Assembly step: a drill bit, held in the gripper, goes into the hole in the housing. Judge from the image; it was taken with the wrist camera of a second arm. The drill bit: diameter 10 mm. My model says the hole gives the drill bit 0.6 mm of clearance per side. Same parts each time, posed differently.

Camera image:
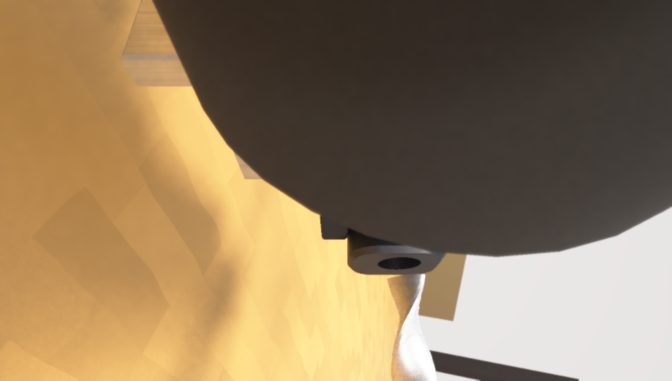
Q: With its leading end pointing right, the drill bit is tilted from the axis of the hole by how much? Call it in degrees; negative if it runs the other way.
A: 0

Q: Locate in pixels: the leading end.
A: (405, 277)

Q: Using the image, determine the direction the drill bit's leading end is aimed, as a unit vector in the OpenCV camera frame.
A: [0.00, -0.89, 0.45]

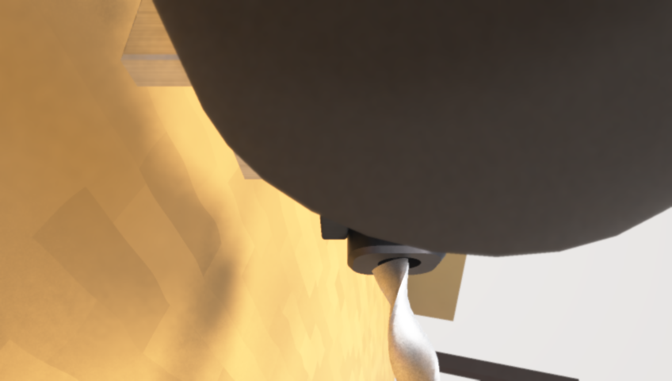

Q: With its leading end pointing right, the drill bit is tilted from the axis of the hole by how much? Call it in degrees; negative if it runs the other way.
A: -10

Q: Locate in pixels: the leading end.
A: (389, 265)

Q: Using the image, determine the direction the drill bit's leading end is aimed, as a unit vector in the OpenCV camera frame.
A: [-0.13, -0.77, 0.63]

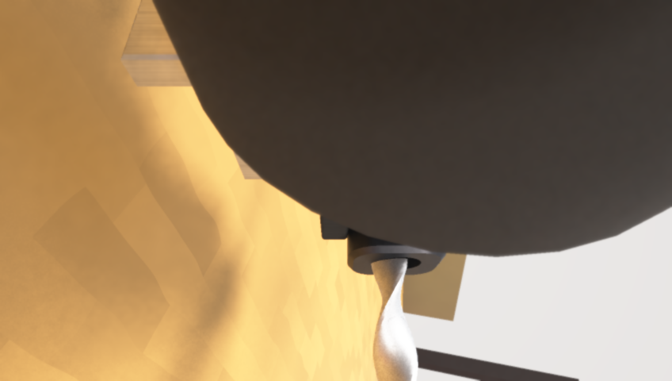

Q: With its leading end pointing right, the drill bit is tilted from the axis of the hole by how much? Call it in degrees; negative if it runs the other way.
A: 0

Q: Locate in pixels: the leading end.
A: (388, 261)

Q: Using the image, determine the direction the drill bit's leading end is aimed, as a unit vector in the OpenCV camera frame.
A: [0.00, -0.89, 0.45]

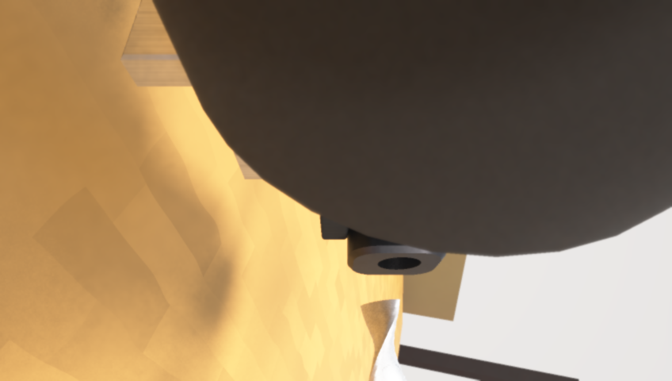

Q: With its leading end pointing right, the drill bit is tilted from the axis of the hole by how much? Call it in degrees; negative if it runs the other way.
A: -3

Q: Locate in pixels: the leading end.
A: (379, 303)

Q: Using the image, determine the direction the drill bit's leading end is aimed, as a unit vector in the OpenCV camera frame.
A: [-0.05, -0.85, 0.52]

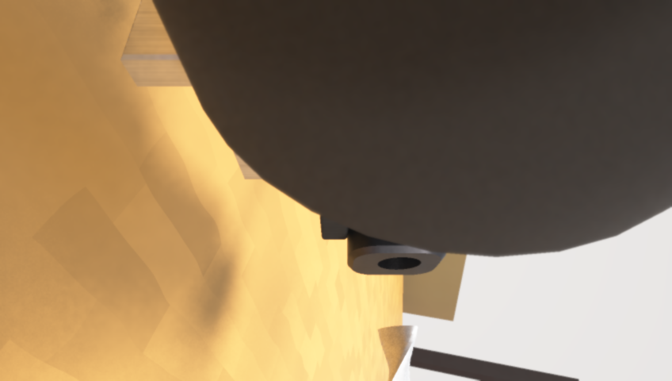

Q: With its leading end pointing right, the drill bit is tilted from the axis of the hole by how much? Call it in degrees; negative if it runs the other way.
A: 1

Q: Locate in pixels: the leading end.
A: (397, 328)

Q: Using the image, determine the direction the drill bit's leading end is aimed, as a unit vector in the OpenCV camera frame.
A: [0.04, -0.82, 0.56]

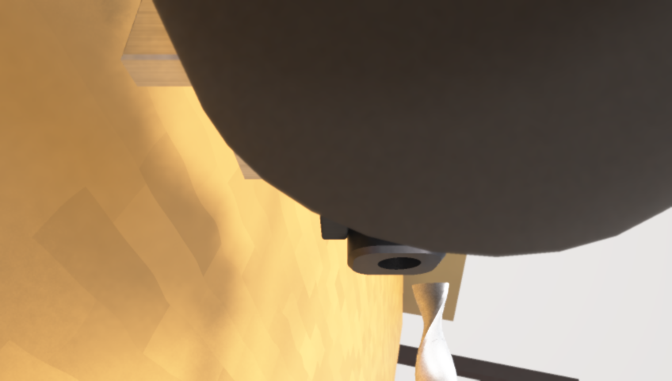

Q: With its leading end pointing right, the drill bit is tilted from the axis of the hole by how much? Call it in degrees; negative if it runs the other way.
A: 2

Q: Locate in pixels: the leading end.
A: (429, 284)

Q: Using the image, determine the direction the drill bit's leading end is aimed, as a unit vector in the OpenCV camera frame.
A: [0.03, -0.91, 0.41]
